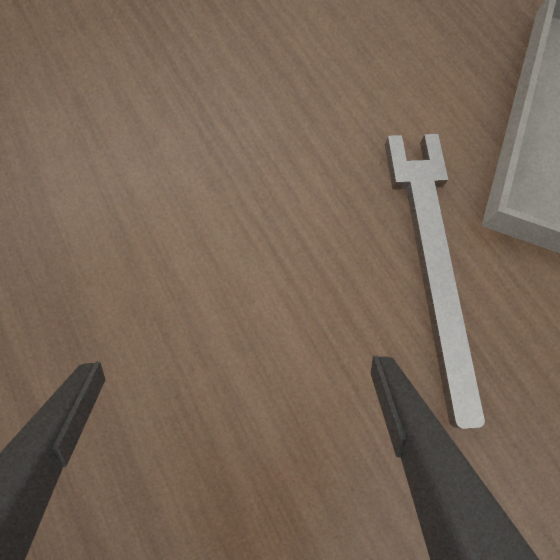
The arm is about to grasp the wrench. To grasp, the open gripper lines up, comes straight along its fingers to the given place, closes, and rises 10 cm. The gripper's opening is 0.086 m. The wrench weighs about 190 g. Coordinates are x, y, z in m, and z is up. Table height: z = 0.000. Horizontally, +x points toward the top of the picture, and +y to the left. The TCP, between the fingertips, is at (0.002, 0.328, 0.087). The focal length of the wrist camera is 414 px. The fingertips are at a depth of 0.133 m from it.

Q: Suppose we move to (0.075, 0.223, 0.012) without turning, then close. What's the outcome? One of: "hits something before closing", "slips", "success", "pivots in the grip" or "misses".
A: misses
